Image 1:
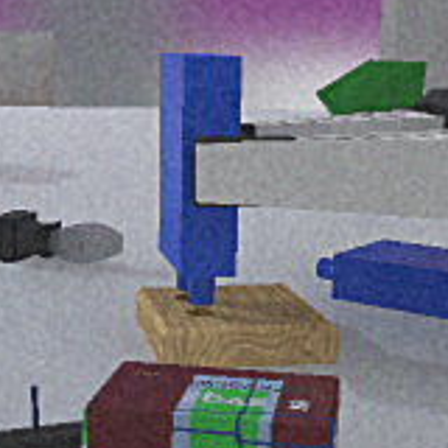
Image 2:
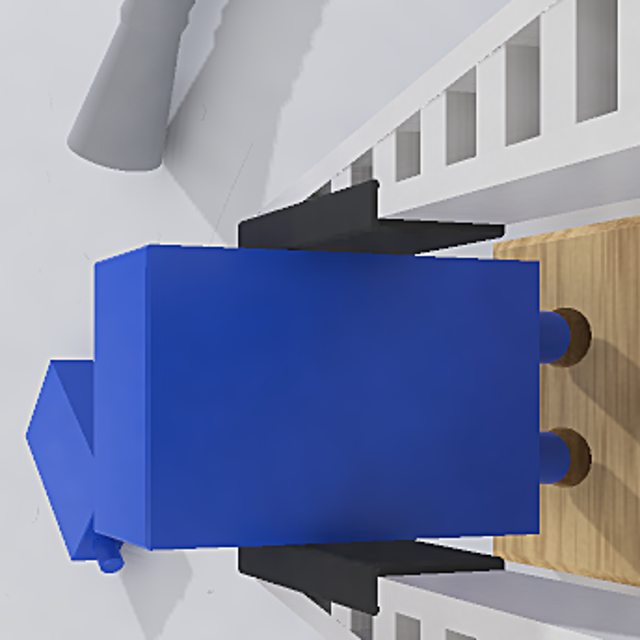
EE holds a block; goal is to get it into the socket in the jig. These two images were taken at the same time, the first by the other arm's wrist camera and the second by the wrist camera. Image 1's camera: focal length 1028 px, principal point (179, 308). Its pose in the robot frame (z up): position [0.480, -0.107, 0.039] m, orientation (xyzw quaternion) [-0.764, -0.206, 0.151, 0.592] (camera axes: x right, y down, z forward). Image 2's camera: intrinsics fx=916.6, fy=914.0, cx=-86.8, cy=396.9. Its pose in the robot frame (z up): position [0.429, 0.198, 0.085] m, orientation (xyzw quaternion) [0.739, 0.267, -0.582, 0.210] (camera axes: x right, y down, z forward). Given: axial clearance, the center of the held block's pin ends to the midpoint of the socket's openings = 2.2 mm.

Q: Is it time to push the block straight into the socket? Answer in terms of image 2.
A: Yes. It's lined up and straight, so push it straight in.
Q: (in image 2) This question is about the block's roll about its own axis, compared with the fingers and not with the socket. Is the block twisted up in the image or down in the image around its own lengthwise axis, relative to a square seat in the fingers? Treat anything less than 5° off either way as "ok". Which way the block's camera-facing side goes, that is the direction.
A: ok
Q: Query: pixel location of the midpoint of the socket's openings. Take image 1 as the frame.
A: (195, 304)
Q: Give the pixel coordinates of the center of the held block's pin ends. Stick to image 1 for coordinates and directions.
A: (194, 296)
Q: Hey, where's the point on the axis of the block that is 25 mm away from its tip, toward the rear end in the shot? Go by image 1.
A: (196, 206)
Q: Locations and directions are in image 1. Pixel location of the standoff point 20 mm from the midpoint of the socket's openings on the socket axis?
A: (196, 232)
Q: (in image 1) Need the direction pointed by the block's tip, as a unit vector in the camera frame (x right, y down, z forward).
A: [-0.01, 0.97, 0.25]
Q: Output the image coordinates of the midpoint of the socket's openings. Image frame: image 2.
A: (562, 397)
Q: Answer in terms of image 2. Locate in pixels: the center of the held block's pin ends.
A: (549, 397)
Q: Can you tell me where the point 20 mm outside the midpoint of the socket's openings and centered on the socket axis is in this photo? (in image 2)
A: (441, 397)
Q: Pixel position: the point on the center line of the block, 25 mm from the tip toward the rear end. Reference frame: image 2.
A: (394, 397)
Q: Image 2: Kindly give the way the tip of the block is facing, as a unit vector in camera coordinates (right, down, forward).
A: [0.97, 0.00, 0.23]
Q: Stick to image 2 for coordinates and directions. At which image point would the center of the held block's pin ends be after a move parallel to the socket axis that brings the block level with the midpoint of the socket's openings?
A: (562, 397)
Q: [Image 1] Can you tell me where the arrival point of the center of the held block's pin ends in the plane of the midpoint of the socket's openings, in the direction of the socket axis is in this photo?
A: (194, 304)
